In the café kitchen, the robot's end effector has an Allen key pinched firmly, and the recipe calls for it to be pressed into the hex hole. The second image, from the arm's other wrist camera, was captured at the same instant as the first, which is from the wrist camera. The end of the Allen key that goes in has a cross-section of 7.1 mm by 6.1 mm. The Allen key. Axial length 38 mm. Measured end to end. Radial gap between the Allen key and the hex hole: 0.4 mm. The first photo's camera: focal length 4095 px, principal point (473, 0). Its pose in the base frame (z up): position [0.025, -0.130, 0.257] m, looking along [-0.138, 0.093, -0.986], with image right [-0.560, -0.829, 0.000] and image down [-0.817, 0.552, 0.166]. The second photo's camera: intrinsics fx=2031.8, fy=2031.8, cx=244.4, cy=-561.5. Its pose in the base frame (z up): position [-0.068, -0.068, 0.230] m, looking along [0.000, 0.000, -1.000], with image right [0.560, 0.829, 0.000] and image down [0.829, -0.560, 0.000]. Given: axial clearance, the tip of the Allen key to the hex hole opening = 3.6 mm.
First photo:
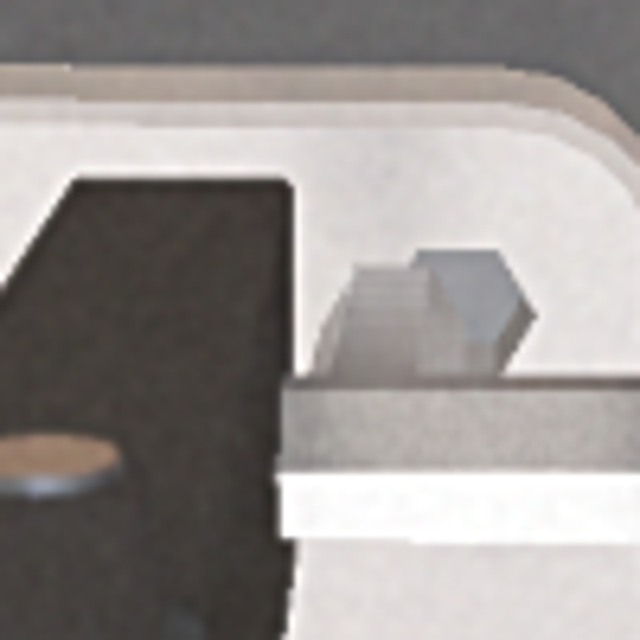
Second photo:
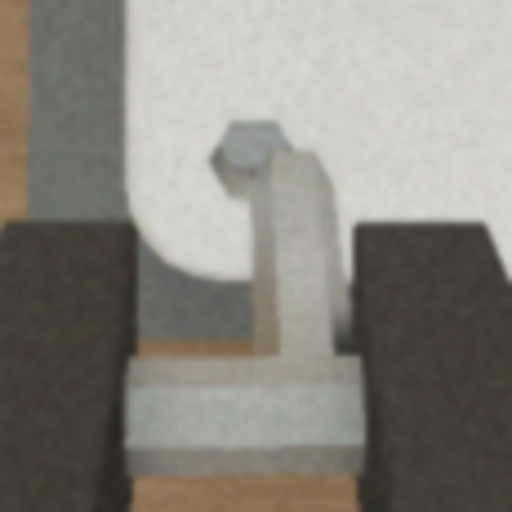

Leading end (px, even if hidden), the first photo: (394, 324)
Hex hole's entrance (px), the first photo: (458, 316)
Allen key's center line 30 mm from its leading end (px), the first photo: (373, 437)
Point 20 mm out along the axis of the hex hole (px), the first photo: (456, 423)
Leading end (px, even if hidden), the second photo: (291, 182)
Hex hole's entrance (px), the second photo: (253, 161)
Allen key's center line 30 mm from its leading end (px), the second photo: (305, 380)
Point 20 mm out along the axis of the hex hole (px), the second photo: (255, 255)
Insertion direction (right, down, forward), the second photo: [0.00, 0.00, 1.00]
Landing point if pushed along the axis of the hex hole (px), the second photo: (290, 166)
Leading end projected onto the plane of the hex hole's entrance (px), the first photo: (395, 307)

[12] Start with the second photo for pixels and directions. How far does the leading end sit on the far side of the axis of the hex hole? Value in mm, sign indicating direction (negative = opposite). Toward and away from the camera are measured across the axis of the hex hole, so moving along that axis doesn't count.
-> +0.6

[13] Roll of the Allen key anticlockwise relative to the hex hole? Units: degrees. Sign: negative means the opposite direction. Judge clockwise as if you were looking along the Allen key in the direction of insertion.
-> 0

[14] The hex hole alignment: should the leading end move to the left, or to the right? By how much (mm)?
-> Left, 3.1 mm

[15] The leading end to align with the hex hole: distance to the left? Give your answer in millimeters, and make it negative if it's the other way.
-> +3.1

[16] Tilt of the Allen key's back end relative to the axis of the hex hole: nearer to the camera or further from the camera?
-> Further

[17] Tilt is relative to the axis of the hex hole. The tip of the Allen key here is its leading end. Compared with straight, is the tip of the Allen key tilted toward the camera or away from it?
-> The tip is tilted 5° toward the camera.
